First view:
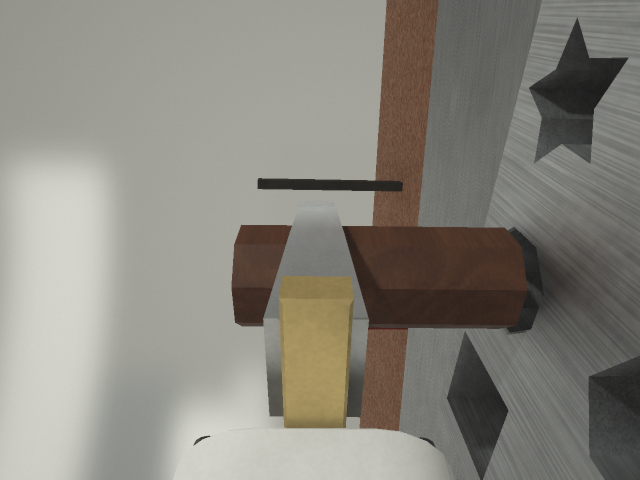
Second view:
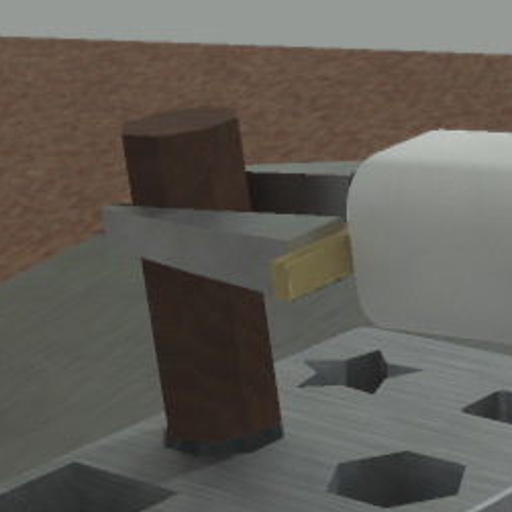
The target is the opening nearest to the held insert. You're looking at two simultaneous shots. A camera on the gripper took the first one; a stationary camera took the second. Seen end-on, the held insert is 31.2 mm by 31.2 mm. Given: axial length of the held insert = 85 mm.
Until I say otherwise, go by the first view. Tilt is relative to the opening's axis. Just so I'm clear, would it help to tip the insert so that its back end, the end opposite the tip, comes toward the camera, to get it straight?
Yes
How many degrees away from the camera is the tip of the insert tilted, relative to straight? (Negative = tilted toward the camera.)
-4°
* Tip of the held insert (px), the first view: [502, 278]
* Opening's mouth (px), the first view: [510, 281]
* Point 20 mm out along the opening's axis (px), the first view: [451, 281]
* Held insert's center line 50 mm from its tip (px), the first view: [350, 277]
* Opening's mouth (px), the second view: [222, 432]
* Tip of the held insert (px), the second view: [224, 420]
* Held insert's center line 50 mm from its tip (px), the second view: [198, 247]
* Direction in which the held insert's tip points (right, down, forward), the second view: [0.15, 0.96, 0.23]
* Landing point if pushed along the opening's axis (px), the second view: [225, 431]
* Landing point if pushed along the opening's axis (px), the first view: [511, 278]
